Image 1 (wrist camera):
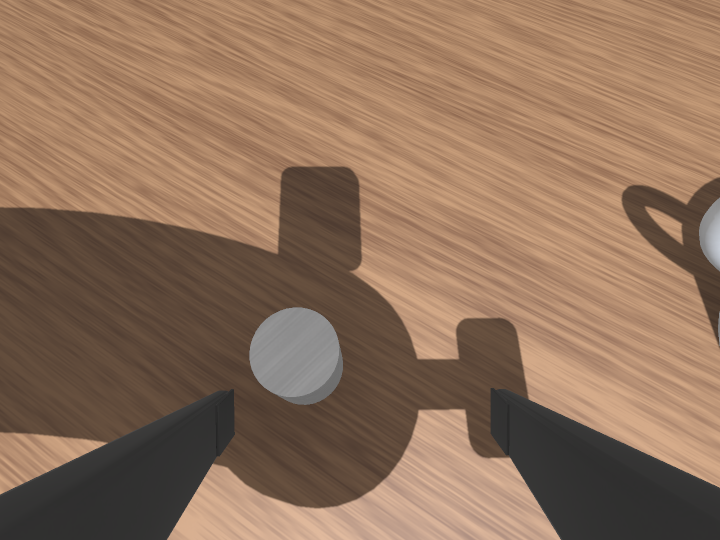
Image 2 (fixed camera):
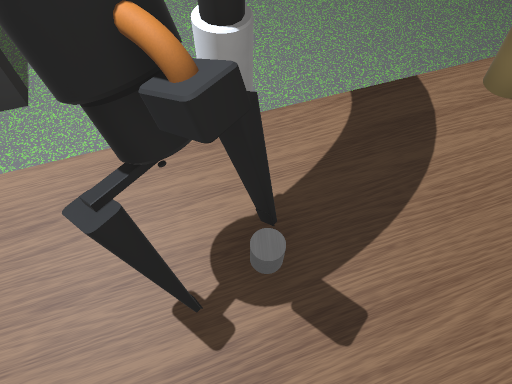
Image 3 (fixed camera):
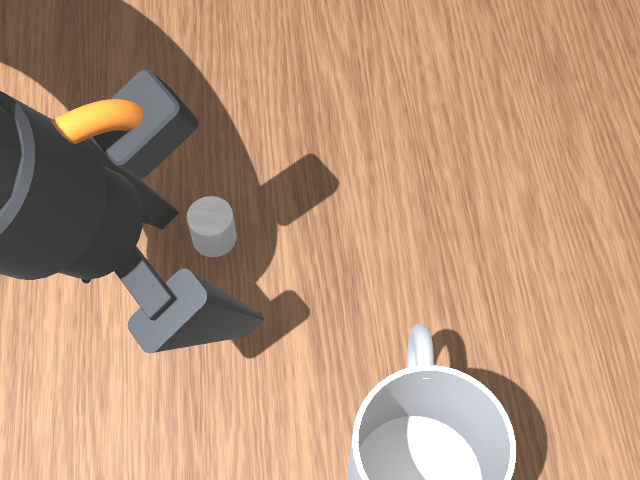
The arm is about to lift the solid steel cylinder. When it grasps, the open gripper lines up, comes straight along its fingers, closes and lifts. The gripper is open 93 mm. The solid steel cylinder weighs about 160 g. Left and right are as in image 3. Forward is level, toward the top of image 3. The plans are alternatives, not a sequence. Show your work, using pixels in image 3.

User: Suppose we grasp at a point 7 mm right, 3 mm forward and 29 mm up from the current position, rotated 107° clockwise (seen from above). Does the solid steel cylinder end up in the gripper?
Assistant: Open fingertips: [144, 268] and [286, 221]
Their height above the table: 37 mm
Way in: clear.
Between the pads: nothing. They close 10 mm to the side of it.
Answer: No.

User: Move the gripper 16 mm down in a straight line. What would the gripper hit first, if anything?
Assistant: Path of the gripper's tip: [209, 270] to [212, 280]
Height above the table: 8 mm to -8 mm
After 6 mm, a finger hits the table at [163, 233].
Answer: The table

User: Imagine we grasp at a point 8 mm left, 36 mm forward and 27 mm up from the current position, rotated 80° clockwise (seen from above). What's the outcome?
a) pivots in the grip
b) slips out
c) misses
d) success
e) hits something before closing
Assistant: Open fingertips: [143, 248] and [246, 157]
Their height above the table: 35 mm
Way in: clear.
Between the pads: nothing. They close 4 mm short of it.
Answer: c

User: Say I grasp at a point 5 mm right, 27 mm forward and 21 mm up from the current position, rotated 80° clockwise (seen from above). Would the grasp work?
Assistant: Open fingertips: [163, 264] and [266, 173]
Their height above the table: 29 mm
Way in: clear.
The fingers overlap it by 4 mm from their tips.
Width at the pads: 29 mm
Once gripped, the pads press on it head-on.
Weight: about 160 g
Center of mass: [212, 227]
The pads can hold that.
Answer: Yes.

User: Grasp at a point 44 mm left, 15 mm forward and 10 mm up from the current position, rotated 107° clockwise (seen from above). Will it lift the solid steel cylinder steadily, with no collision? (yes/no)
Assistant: Open fingertips: [72, 265] and [210, 220]
Their height above the table: 18 mm
Way in: a finger hits the solid steel cylinder at [203, 197].
Answer: no

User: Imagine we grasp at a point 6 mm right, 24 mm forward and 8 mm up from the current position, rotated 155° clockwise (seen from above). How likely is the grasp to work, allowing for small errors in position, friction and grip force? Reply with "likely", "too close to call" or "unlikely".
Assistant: Open fingertips: [159, 203] and [281, 259]
Their height above the table: 17 mm
Way in: clear.
The fingers overlap it by 18 mm from their tips.
Width at the pads: 29 mm
Once gripped, the pads press on it head-on.
Weight: about 160 g
Center of mass: [212, 227]
The pads can hold that.
Answer: likely

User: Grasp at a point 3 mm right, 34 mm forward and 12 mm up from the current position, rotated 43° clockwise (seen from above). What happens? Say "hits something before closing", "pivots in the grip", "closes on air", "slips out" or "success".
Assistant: Open fingertips: [204, 278] and [226, 157]
Their height above the table: 21 mm
Way in: clear.
The fingers overlap it by 14 mm from their tips.
Width at the pads: 29 mm
Once gripped, the pads press on it head-on.
Weight: about 160 g
Center of mass: [212, 227]
The pads can hold that.
Answer: success
